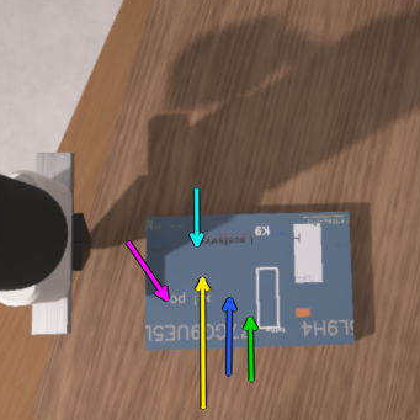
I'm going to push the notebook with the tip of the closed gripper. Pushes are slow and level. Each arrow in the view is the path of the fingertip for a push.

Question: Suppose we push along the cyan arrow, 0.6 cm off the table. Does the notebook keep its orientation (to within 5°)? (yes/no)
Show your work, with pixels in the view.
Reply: The push goes from (196, 189) to (196, 244).
In the view, it goes mostly down.
The center of mass is at (249, 279).
The push's line passes left of the center of mass.
Pushing down, left of the center of mass, turns it counterclockwise.
Answer: no
